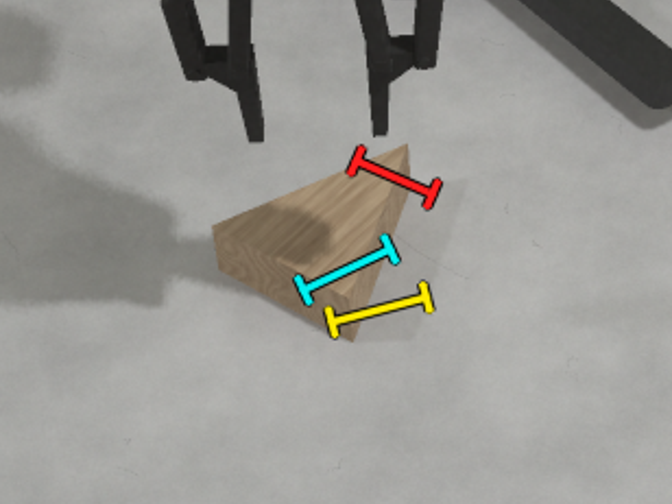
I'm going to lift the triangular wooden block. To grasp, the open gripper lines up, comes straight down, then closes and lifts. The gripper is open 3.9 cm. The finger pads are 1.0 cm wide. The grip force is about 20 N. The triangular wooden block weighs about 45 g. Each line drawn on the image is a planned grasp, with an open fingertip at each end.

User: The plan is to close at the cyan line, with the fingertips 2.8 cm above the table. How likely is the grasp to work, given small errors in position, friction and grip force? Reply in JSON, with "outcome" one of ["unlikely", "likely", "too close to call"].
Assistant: {"outcome": "unlikely"}
